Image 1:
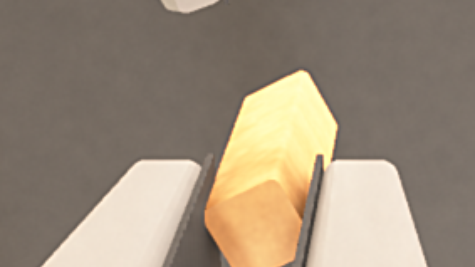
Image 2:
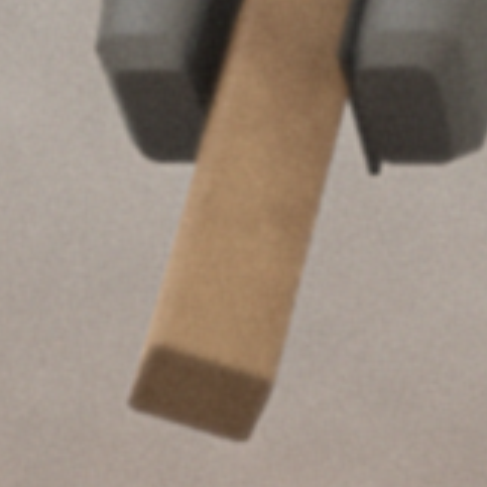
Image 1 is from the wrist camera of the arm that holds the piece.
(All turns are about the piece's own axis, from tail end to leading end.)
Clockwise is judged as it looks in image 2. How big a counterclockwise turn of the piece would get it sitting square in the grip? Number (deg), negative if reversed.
27

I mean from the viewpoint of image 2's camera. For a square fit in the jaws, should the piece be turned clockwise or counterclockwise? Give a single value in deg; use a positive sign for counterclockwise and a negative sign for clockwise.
27

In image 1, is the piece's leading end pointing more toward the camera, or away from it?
away

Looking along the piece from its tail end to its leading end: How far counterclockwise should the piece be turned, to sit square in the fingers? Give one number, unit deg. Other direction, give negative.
-27

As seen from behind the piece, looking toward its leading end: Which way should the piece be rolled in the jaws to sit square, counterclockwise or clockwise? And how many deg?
27° clockwise
